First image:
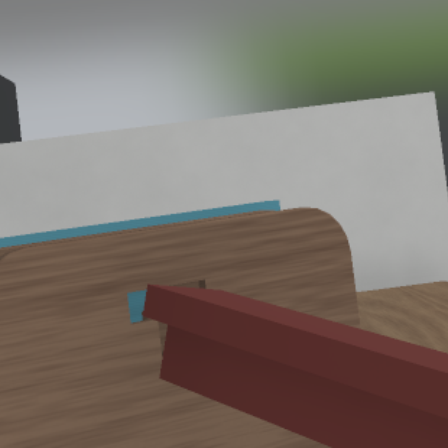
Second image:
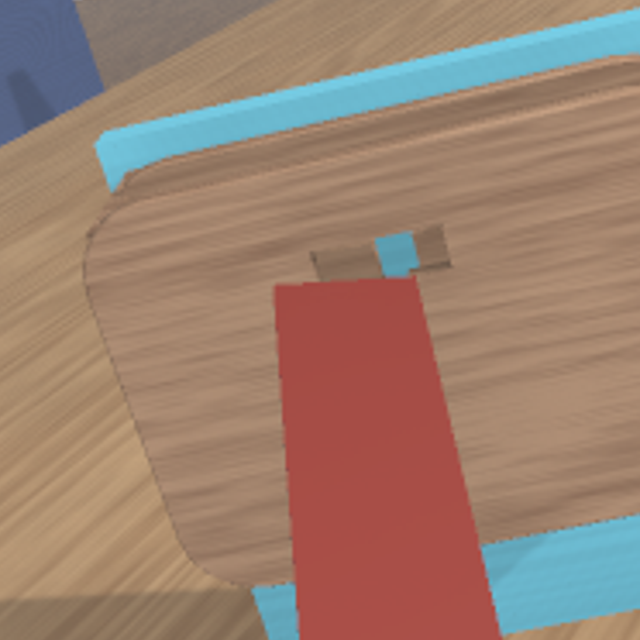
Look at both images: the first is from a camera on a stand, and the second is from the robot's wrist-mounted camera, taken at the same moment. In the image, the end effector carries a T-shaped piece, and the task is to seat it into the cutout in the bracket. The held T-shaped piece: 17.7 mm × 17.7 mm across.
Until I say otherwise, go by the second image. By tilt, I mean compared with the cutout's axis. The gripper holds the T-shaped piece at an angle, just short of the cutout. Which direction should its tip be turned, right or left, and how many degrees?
Right, 9 degrees

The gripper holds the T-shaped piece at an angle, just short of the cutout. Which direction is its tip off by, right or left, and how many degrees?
Left, 9 degrees

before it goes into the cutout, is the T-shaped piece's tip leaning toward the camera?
yes

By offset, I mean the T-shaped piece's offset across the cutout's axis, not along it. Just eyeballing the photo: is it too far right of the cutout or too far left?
It's too far left.

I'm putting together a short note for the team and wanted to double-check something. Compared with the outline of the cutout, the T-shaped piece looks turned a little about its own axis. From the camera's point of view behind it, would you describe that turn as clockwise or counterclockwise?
Clockwise

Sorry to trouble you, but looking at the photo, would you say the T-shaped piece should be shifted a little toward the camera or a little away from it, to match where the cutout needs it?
toward

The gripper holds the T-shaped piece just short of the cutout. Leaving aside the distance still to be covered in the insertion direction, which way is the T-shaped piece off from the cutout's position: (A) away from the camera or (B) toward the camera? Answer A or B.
A

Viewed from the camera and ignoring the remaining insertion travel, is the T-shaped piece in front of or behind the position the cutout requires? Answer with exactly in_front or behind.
behind
